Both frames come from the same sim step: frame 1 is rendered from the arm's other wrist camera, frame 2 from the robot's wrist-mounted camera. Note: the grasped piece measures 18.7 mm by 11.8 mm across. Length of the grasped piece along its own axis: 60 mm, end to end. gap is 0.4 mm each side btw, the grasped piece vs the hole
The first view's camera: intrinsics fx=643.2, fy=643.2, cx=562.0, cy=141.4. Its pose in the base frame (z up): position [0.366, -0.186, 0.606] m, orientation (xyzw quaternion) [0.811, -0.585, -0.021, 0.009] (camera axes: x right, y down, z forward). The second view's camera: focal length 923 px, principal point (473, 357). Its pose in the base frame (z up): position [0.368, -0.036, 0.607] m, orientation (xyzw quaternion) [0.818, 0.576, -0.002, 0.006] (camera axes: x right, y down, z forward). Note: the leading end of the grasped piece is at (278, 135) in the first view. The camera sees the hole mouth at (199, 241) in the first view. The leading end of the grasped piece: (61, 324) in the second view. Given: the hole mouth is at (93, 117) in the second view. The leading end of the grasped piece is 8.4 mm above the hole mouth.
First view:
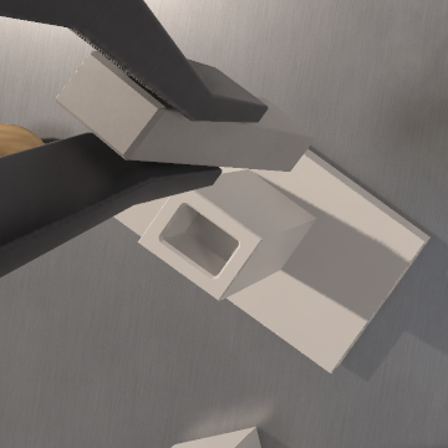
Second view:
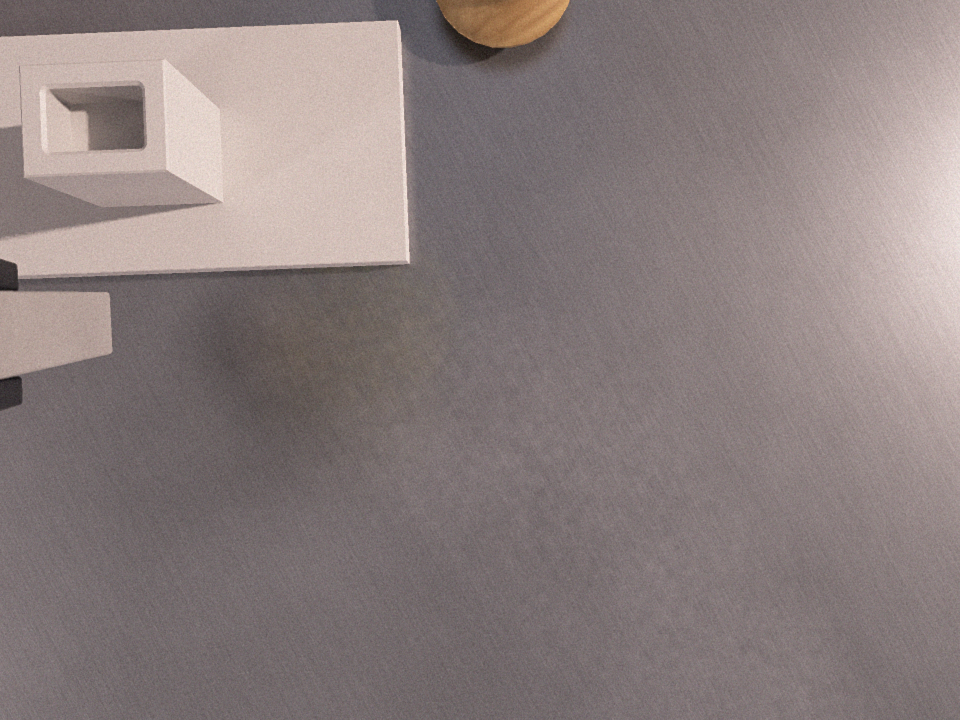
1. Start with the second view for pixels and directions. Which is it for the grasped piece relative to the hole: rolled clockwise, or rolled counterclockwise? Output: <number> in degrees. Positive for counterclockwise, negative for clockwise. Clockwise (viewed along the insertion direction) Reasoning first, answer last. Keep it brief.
Across its tip, its midline runs from (59, 297) to (62, 351)
Matched to the hole, that would run from (59, 297) to (63, 351)
So it's rolled about 1° clockwise
Final answer: -1

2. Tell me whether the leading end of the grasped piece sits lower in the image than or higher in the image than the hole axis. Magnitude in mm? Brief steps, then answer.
Tip at (61, 324), hole at (93, 117)
Gap along the axis ≈ 8.4 mm
Pushed straight in, it lands at (80, 325)
Its miss has a component of 201.4 px down in the image
Scale that way ≈ 5.04 px/mm
Offset = 201.4 / 5.04 = 40.0 mm
Final answer: Lower, 40.0 mm

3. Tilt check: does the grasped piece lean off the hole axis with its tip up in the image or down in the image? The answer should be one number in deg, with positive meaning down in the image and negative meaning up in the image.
-1

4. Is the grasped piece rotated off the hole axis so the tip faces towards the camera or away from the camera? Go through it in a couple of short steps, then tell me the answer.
Tip at (61, 324)
20 mm back along its center line: (21, 328)
If it were straight, that would be at (6, 320)
The difference has a component of 15.6 px towards the camera
At about 5.93 px/mm, that's 15.6 / 5.93 = 2.6 mm
Its rear end leans asin(2.6 / 20) = 7° that way, so its tip points away from the camera
Final answer: Away

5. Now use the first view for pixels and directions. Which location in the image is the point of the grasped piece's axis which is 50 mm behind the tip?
(145, 111)

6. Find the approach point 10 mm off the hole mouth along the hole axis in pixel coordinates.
(177, 248)

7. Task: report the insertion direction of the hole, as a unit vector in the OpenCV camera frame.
[0.02, -0.04, 1.00]

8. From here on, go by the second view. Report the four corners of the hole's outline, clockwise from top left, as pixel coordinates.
(43, 87), (140, 83), (143, 147), (45, 151)

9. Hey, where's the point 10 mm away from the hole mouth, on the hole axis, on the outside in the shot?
(70, 104)

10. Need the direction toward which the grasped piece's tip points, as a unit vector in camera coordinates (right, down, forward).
[-0.11, -0.07, 0.99]

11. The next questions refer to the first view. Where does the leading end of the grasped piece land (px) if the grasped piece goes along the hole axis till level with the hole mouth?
(292, 134)

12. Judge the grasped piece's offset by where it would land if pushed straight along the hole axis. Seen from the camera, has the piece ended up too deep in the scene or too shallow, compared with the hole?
Too shallow

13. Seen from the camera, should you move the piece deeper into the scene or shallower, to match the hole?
Deeper
